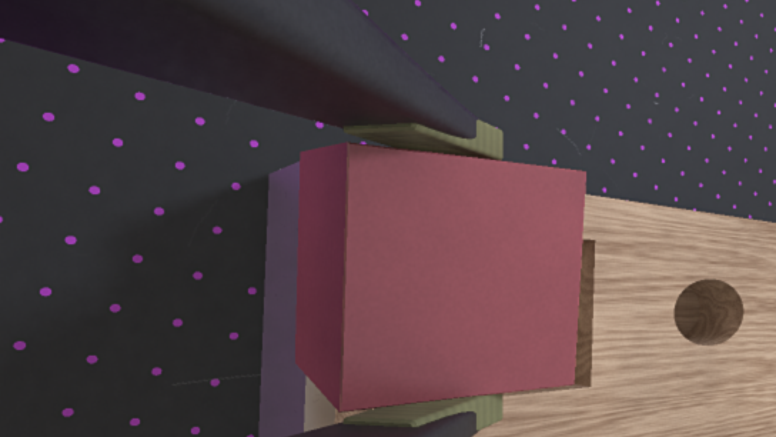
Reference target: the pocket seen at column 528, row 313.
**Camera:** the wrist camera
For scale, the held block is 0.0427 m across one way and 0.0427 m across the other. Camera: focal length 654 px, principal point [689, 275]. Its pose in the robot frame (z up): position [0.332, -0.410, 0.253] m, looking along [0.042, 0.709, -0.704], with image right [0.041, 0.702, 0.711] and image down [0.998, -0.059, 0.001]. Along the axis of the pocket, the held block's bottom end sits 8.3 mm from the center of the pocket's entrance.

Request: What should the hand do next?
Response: Tilt the held block's rear end 6° up in the image and 5° away from the camera, pivoting on its leading end. Move the held block 12.0 mm down in the image and 36.7 mm away from the camera. Then slide it straight in.
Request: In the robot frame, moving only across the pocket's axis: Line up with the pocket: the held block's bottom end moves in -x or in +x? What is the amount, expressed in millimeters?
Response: +x, 15.9 mm
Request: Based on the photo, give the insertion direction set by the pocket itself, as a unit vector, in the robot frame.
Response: [0.00, 0.00, -1.00]
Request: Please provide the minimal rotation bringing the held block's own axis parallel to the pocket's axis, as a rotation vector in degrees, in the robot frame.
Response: [-5, -6, 0]
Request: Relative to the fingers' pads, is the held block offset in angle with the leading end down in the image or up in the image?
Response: up
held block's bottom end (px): [407, 260]
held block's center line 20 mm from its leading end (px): [438, 269]
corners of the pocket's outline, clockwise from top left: [455, 227], [595, 239], [591, 387], [449, 402]
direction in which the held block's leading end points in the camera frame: [-0.64, -0.10, 0.76]
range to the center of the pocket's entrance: 18.3 cm
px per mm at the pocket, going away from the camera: 3.2
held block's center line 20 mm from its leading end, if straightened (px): [447, 259]
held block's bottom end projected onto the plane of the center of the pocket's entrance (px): [392, 261]
